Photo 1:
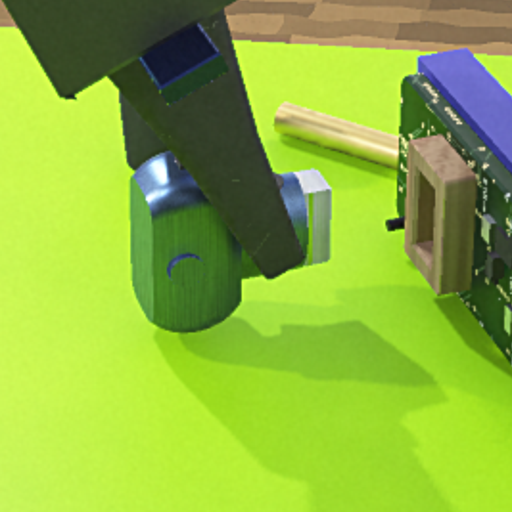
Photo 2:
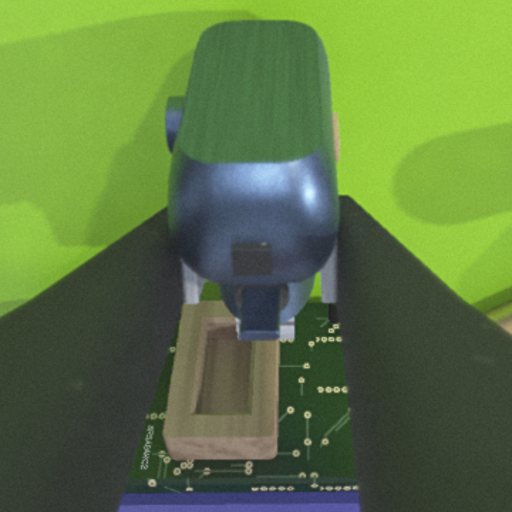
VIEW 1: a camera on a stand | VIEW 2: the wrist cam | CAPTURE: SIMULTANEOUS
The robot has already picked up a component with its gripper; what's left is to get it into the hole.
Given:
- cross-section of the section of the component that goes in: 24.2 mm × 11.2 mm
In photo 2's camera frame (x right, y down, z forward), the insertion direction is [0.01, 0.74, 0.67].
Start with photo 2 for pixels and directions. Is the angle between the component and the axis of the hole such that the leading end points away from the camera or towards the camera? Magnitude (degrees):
0°
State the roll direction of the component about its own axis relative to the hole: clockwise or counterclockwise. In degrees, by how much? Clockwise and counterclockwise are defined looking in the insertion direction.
0°
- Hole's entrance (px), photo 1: x=423, y=218
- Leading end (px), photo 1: x=324, y=214
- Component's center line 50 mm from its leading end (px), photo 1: x=154, y=247
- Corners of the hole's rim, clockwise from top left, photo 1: x=416, y=169, x=434, y=191, x=430, y=266, x=413, y=244
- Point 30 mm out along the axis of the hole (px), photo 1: x=323, y=237
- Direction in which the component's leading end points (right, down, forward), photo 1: [0.95, -0.15, 0.27]
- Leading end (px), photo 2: x=268, y=294
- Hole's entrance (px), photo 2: x=225, y=363
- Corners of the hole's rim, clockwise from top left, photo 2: x=205, y=320, x=252, y=320, x=247, y=411, x=194, y=411
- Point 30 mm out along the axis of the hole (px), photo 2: x=213, y=282
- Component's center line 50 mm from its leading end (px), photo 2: x=256, y=100
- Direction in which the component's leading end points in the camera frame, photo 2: [0.01, 0.74, 0.67]
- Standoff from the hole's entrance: 25.3 mm
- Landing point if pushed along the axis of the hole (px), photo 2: x=272, y=360
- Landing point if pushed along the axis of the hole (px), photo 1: x=407, y=199
